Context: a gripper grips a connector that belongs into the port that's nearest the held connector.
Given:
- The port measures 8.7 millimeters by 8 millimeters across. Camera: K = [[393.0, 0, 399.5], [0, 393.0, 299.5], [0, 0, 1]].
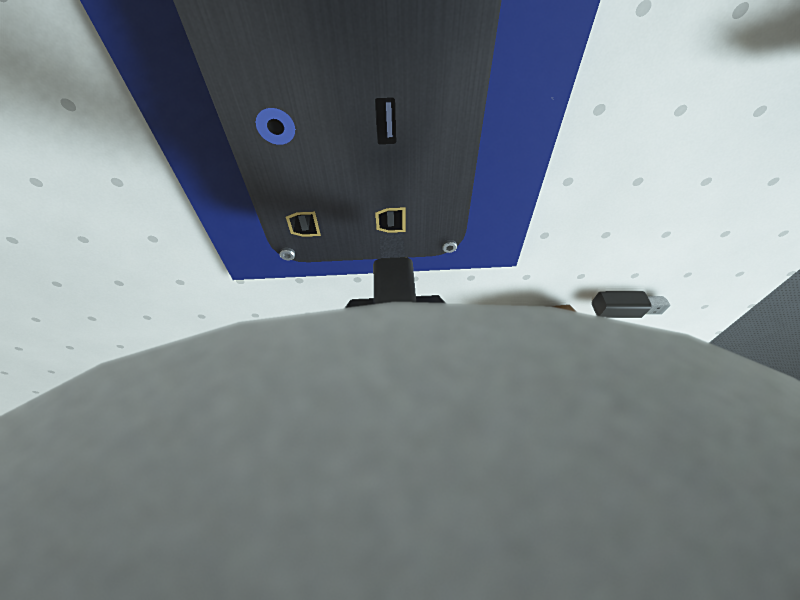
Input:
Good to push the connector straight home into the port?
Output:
Yes. It's lined up and straight, so push it straight in.
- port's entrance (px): (390, 220)
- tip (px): (391, 242)
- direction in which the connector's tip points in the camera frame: [-0.05, -0.79, 0.61]
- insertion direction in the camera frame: [-0.05, -0.79, 0.61]
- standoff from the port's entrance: 10.8 mm
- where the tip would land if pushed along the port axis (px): (390, 219)
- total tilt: 0°
